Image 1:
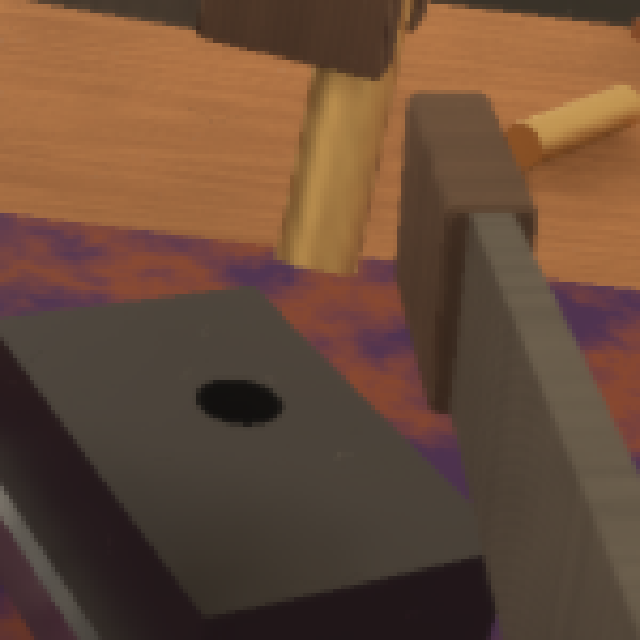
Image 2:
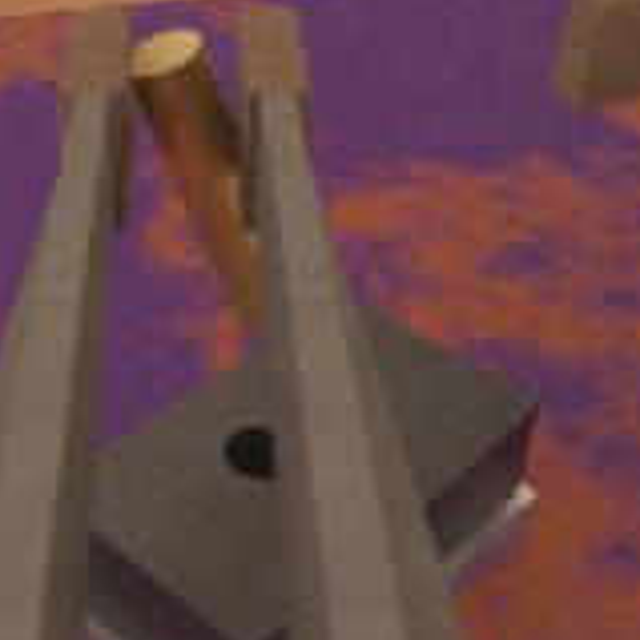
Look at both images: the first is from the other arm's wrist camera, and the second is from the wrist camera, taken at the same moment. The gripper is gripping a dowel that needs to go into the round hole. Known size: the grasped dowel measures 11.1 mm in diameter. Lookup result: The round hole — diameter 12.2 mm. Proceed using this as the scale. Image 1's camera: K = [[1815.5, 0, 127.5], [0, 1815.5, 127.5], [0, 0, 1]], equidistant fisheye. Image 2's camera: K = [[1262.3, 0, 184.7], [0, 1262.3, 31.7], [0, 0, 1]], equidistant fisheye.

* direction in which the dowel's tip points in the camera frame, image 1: [-0.19, 0.98, 0.05]
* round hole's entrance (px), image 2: x=262, y=452
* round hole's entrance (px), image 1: x=239, y=401
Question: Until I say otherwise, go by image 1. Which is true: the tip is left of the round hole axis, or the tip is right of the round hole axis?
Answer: right
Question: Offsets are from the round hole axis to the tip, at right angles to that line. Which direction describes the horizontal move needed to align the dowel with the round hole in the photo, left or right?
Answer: Left
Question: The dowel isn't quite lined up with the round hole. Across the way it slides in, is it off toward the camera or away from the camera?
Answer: toward
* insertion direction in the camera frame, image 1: [-0.10, 0.91, 0.39]
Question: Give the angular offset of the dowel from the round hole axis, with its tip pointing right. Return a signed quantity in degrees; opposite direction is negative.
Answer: -2.9
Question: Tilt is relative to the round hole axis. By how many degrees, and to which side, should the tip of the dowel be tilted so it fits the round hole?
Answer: 2.9° to the right
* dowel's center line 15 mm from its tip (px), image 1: x=338, y=153
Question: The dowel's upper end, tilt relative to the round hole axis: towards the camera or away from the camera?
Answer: away
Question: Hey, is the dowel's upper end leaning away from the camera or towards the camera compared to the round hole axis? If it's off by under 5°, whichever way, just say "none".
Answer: away
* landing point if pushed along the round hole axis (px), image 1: x=290, y=416
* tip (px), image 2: x=270, y=308
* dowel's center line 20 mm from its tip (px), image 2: x=227, y=207
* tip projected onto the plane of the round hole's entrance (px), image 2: x=262, y=419
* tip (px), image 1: x=315, y=265
